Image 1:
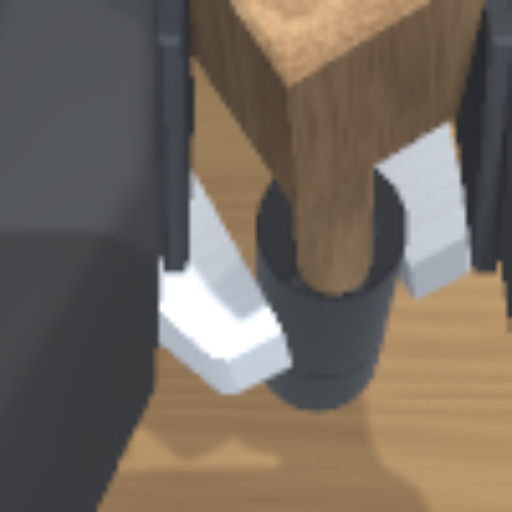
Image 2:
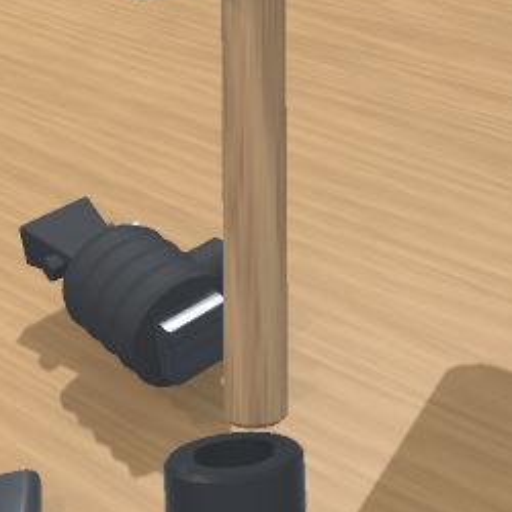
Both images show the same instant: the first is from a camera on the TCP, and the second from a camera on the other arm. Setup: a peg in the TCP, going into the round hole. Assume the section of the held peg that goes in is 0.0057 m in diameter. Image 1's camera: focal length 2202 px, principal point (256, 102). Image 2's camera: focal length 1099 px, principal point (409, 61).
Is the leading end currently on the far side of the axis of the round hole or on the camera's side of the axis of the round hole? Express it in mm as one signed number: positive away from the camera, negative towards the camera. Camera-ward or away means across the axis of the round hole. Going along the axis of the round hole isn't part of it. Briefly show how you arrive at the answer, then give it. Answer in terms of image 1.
Image 1: leading end at (334, 260), round hole at (331, 225)
Image 2: leading end at (256, 420), round hole at (234, 452)
Let g be the gap along the axis, d the offset away from image 1's camera, and s the offset to the right in image 1
s ≈ 0.5 mm
In image 1 it looks -2.7 mm out along the axis: 0.28 g + 0.96 d - 0.01 s = -2.7
In image 2 it looks 2.6 mm out along the axis: 0.95 g - 0.22 d + 0.22 s = 2.6
Solving: g = 1.8 mm, d = -3.3 mm
Final answer: -3.3

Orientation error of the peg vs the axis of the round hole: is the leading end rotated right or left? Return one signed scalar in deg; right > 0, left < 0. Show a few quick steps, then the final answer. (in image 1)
Leading end at (334, 260)
50 mm back along its center line: (327, 26)
If it were straight, that would be at (364, 27)
The difference has a component of 36.2 px left
At about 17.85 px/mm, that's 36.2 / 17.85 = 2.0 mm
Its back end leans asin(2.0 / 50) = 2° that way, so its leading end points right
Final answer: 2

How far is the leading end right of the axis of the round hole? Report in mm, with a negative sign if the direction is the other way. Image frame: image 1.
0.5
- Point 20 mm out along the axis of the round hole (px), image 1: (341, 146)
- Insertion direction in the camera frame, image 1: [0.00, 0.33, 0.94]
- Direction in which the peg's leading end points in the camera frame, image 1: [0.04, 0.33, 0.94]
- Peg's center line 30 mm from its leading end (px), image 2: (254, 85)
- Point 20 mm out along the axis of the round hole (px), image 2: (225, 222)
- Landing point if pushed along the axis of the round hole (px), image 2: (256, 440)
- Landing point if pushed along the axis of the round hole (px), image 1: (333, 266)

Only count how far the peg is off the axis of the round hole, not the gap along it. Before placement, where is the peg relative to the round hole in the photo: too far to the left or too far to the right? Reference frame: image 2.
It's too far to the right.

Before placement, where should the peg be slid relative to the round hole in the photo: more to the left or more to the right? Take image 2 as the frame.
It should be slid more to the left.

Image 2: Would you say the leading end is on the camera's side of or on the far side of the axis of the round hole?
Far side

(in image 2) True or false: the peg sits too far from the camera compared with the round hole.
True
